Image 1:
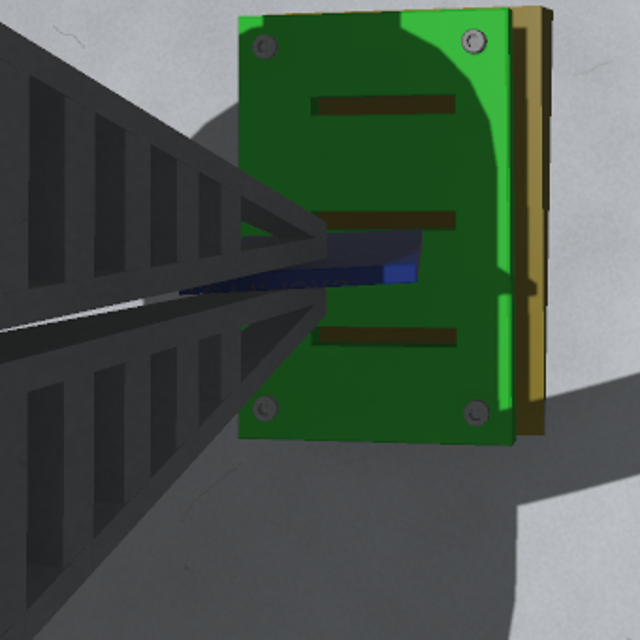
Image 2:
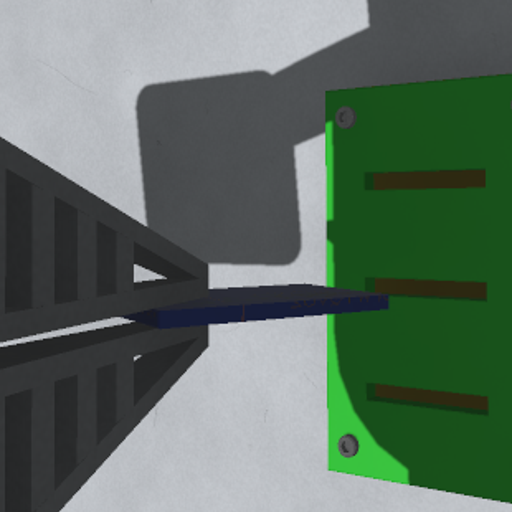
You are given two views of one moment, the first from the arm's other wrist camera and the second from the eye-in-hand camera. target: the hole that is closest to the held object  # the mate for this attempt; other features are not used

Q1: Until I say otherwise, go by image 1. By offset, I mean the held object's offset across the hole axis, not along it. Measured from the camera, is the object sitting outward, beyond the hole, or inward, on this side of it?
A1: Inward
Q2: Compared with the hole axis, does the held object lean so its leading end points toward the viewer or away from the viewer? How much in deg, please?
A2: Away, 20°
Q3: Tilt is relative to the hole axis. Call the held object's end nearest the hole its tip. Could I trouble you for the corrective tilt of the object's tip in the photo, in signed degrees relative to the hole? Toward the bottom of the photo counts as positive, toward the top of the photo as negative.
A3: +6°
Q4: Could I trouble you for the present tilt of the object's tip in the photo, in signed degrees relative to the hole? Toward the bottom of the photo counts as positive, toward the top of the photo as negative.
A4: -6°
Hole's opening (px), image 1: (381, 220)
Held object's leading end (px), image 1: (335, 239)
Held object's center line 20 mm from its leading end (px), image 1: (316, 261)
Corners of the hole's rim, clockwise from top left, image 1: (310, 211), (455, 211), (455, 230), (310, 230)
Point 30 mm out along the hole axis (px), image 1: (284, 240)
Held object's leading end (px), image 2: (344, 295)
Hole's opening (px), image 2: (422, 288)
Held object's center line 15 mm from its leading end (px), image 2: (252, 301)
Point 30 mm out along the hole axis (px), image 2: (309, 312)
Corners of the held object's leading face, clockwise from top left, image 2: (306, 283), (390, 294), (389, 309), (305, 296)
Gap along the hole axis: 19.6 mm
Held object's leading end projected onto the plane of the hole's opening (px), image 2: (413, 282)
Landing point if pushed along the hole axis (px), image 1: (392, 227)
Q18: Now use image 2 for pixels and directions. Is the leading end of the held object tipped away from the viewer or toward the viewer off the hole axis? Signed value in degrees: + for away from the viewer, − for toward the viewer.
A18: -20
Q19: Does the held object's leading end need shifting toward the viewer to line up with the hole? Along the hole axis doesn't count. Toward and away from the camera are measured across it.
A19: Yes
